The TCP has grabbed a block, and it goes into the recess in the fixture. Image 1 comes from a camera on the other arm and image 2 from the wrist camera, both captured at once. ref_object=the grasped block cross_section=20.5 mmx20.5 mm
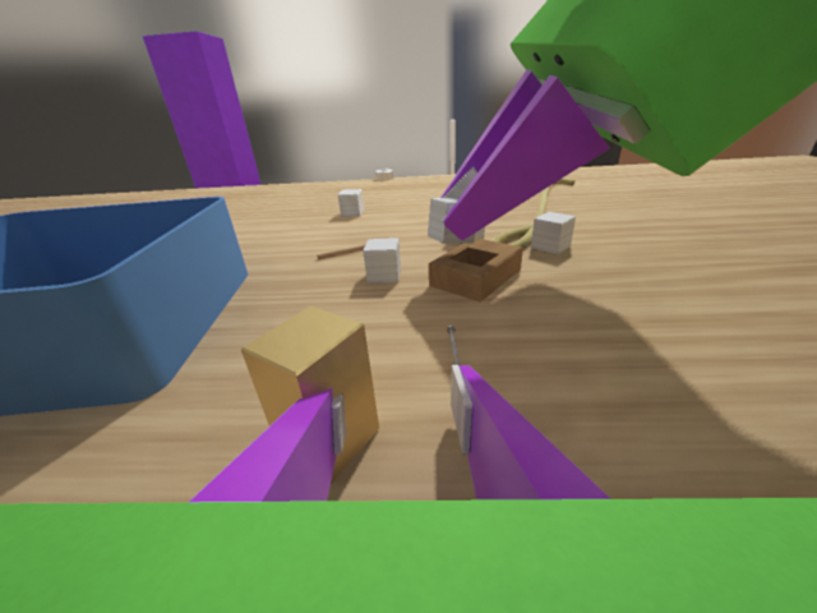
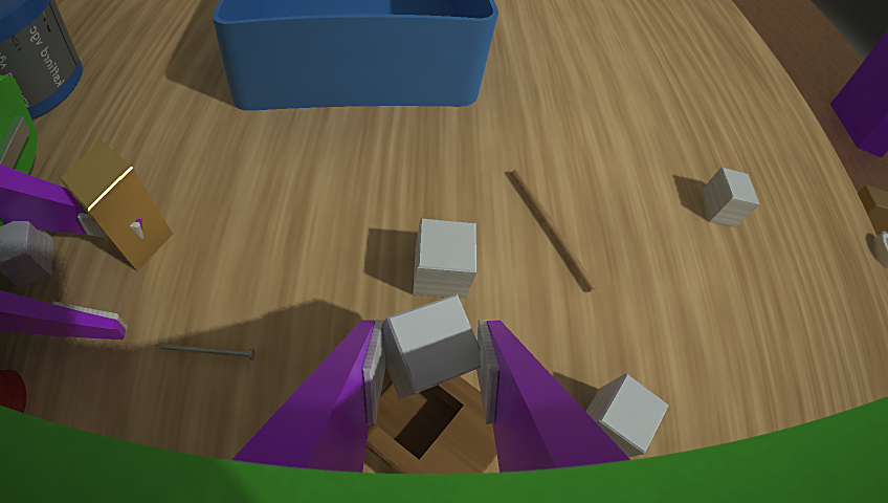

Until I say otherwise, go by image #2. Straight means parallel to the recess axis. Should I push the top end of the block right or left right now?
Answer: Left
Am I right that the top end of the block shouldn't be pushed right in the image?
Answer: Yes
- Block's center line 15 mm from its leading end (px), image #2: (430, 347)
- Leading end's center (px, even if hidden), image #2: (417, 355)
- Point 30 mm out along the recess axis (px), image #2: (422, 388)
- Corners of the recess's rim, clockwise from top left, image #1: (448, 258), (468, 247), (500, 254), (481, 267)
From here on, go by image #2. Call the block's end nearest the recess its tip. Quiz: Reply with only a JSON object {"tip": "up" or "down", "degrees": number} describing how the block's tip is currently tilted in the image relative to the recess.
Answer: {"tip": "up", "degrees": 7}
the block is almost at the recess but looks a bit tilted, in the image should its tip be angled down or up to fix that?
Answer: its tip should be angled down.
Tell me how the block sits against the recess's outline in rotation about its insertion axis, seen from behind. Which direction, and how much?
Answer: Clockwise, 27 degrees
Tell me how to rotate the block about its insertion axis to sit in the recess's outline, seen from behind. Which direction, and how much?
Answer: Counterclockwise, 27 degrees
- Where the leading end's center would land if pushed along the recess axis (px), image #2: (414, 365)
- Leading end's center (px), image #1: (450, 240)
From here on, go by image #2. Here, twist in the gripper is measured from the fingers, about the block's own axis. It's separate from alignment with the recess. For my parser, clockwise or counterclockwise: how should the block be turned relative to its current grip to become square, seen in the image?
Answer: clockwise
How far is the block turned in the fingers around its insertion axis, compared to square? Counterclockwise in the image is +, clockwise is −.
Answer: 23°
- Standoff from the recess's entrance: 11.0 mm
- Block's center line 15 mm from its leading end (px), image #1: (452, 214)
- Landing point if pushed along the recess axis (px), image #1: (450, 257)
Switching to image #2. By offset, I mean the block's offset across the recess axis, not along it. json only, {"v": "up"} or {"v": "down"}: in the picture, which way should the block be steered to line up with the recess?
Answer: {"v": "down"}
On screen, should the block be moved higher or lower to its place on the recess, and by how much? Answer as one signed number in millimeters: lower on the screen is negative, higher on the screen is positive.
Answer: -14.6 mm
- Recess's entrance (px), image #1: (474, 256)
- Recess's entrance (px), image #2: (413, 409)
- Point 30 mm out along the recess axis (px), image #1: (475, 206)
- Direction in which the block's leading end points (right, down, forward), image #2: [-0.27, 0.38, 0.88]
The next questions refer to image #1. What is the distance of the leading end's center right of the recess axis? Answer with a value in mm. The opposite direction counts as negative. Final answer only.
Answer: -14.5
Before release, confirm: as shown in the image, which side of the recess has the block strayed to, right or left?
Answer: Left
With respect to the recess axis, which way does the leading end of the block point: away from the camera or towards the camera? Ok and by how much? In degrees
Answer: 10° towards
